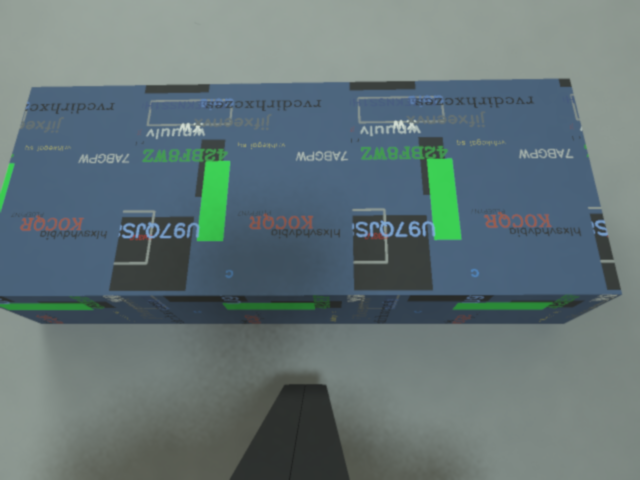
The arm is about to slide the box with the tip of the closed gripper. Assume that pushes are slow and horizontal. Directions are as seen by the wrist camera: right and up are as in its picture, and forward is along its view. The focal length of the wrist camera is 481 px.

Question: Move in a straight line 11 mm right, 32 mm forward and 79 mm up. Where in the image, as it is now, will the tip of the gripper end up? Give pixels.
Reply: (334, 169)

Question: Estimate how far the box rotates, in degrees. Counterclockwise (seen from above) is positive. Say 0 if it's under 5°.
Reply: 17

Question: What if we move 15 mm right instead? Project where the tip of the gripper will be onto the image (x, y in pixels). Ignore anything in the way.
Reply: (349, 389)

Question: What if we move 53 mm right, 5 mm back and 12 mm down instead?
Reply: (466, 432)

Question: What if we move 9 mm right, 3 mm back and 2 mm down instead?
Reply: (333, 397)
